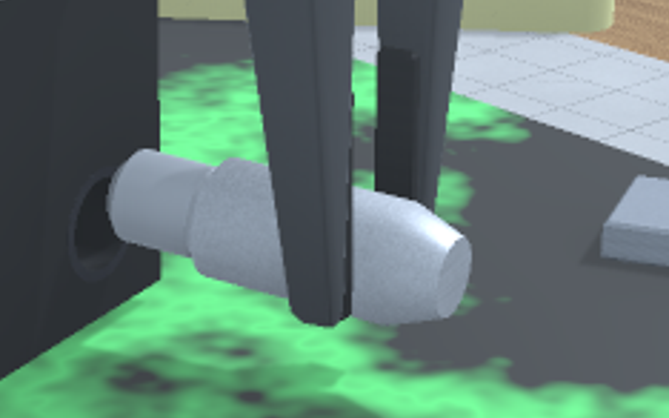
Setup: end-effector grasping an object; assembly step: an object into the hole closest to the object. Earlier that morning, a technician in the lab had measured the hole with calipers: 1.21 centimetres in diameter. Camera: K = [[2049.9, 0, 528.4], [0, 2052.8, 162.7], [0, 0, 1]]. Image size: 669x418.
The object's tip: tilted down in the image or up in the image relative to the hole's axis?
up

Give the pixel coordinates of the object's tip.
(125, 192)

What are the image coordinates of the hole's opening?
(102, 223)

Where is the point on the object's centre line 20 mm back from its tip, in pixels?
(265, 228)

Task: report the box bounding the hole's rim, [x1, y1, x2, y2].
[74, 176, 128, 271]

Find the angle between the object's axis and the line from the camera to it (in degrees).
60

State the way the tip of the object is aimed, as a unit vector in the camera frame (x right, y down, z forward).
[-0.92, -0.22, 0.33]

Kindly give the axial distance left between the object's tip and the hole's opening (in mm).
3

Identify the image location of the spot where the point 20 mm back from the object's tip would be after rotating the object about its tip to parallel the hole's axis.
(265, 221)
